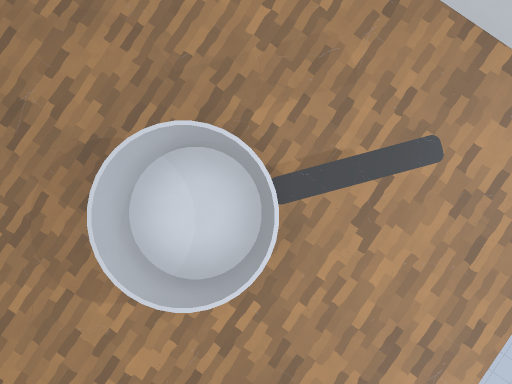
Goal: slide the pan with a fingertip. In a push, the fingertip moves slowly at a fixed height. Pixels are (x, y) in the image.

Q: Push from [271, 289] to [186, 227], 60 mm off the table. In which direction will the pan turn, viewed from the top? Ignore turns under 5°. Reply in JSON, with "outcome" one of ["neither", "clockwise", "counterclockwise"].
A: {"outcome": "clockwise"}
